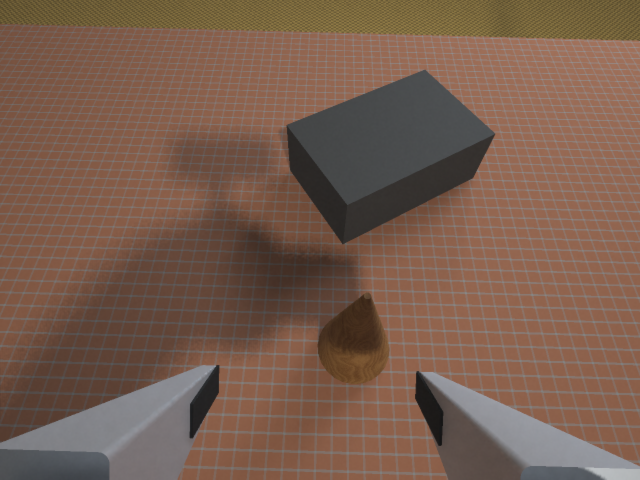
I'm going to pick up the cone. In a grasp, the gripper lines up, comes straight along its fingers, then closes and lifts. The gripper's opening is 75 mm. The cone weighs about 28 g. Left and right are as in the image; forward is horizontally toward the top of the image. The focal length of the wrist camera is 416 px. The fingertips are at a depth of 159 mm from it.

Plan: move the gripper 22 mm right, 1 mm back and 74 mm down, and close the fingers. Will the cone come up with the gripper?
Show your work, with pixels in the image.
Open fingertips: [287, 413] and [428, 417]
Their height above the table: 20 mm
Way in: clear.
Between the pads: nothing. They close 28 mm short of it.
Answer: No
